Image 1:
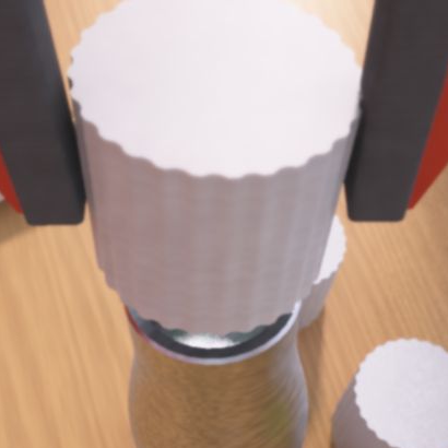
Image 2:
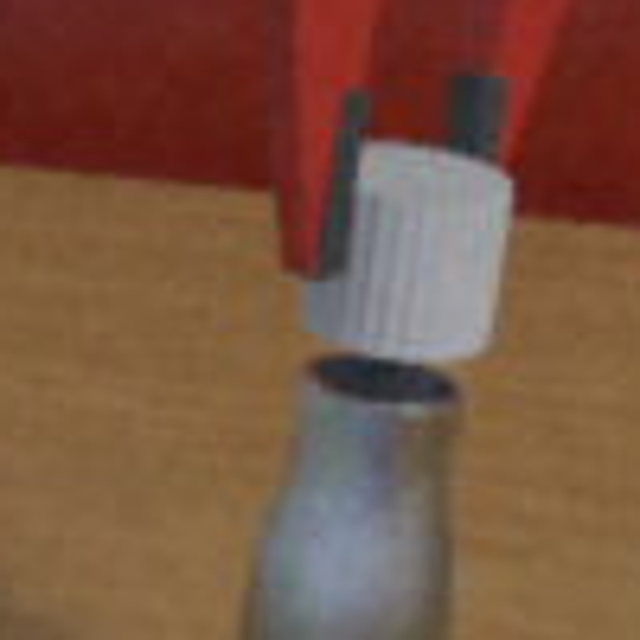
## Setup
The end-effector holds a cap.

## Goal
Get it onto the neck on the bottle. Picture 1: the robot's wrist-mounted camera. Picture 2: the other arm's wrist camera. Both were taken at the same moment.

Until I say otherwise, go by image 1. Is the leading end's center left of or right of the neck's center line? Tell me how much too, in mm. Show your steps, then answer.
Leading end at (210, 242), neck at (212, 285)
Gap along the axis ≈ 9.8 mm
Pushed straight on, it lands at (212, 285)
Its miss has a component of 0.1 px left
Scale that way ≈ 6.37 px/mm
Offset = 0.1 / 6.37 = 0.0 mm
Answer: 0.0 mm

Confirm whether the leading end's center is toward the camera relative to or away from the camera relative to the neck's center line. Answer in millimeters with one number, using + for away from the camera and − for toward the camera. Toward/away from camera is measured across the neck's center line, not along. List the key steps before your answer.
Image 1: leading end at (210, 242), neck at (212, 285)
Image 2: leading end at (393, 324), neck at (384, 378)
Let g be the gap along the axis, d the offset away from image 1's camera, and s the offset to the right in image 1
s ≈ 0.0 mm
In image 1 it looks 6.1 mm out along the axis: 0.62 g + 0.79 d = 6.1
In image 2 it looks 9.3 mm out along the axis: 0.95 g - 0.16 d - 0.27 s = 9.3
Solving: g = 9.8 mm, d = 0.0 mm
Answer: 0.0

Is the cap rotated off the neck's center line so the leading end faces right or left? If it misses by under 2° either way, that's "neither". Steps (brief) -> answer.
Leading end at (210, 242)
20 mm back along its center line: (215, 126)
If it were straight, that would be at (204, 129)
The difference has a component of 11.6 px right
At about 8.35 px/mm, that's 11.6 / 8.35 = 1.4 mm
Its tail end leans asin(1.4 / 20) = 4° that way, so its leading end points left
Answer: left

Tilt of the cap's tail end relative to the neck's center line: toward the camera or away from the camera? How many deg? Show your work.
If it were straight, the cap would be seen about 41° from end-on
It's seen about 43° from end-on
Its tail end leans 43 - 41 = 2° away from the camera, so its leading end points toward the camera
Answer: away, 2°
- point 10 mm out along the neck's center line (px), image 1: (210, 242)
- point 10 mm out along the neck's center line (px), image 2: (393, 323)
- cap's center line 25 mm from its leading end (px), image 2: (412, 184)
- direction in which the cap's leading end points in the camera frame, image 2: [-0.12, 0.94, 0.33]
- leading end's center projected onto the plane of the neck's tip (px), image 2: (384, 378)
